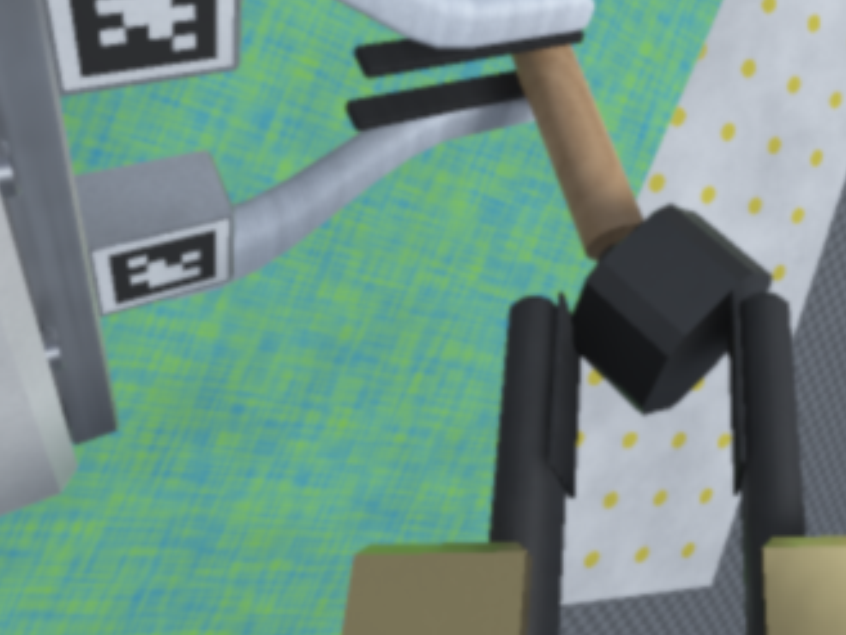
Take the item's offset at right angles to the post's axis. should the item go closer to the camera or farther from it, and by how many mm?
farther from the camera, 3.6 mm
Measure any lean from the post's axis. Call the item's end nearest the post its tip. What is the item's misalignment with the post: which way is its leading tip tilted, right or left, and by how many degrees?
Left, 25 degrees
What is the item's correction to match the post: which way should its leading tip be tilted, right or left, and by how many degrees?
Right, 25 degrees
